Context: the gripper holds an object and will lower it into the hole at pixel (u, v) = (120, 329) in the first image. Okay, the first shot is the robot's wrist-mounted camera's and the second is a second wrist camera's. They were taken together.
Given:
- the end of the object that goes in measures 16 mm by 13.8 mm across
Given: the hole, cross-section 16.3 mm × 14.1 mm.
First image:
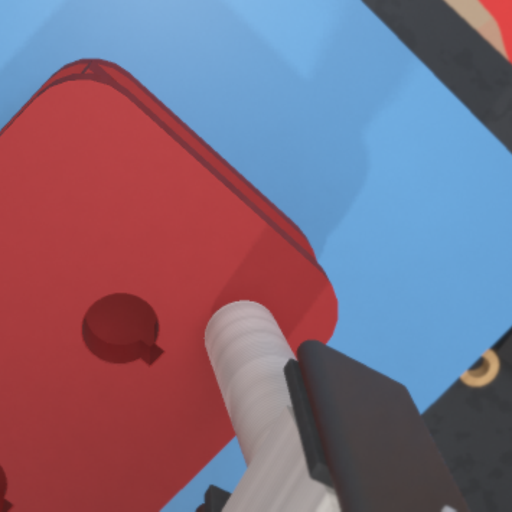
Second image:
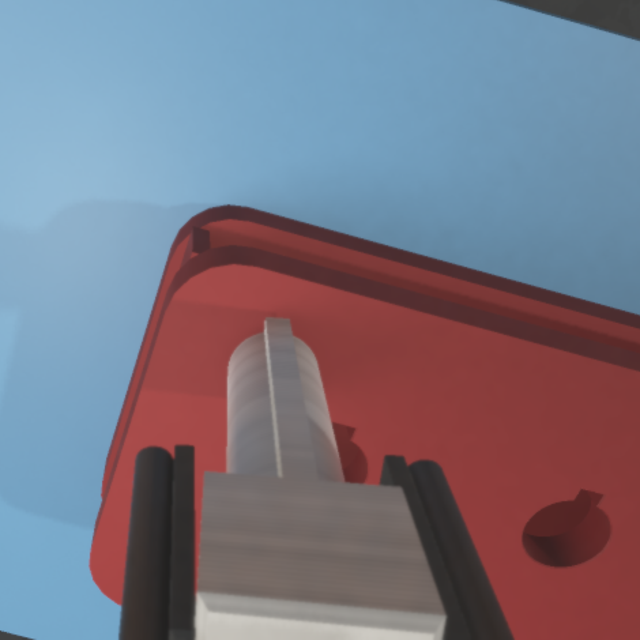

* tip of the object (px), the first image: (241, 335)
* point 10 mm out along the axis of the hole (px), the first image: (118, 355)
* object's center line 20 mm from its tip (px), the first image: (265, 391)
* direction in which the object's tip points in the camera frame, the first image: [-0.20, -0.22, 0.95]
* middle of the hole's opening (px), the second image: (324, 471)
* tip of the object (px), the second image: (272, 372)
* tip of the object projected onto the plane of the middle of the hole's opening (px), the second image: (271, 364)
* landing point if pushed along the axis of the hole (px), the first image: (239, 328)
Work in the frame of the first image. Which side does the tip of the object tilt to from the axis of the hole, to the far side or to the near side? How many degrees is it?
1° to the near side
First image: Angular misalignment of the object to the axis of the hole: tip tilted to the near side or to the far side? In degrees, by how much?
1° to the near side
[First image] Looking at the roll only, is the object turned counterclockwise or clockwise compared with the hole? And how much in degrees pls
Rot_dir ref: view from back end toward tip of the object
14° counterclockwise
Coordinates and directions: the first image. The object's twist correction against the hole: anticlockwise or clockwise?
The twist correction is clockwise.
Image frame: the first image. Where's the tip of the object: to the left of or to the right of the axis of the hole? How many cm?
2.21 cm right
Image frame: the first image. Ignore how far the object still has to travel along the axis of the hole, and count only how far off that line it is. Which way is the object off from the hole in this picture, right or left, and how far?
Right, 22.1 mm
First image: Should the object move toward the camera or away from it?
toward
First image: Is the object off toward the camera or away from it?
away
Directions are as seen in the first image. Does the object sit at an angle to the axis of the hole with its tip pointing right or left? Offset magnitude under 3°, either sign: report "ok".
left
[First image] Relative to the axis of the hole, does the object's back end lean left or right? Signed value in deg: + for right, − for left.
6
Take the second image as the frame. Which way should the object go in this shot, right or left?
It should go right.
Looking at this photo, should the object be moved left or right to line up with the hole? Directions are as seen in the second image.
It should be moved right.
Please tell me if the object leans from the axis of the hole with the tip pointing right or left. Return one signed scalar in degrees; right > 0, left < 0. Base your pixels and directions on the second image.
1
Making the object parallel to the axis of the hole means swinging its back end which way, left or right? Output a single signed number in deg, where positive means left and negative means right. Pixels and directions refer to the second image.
-1
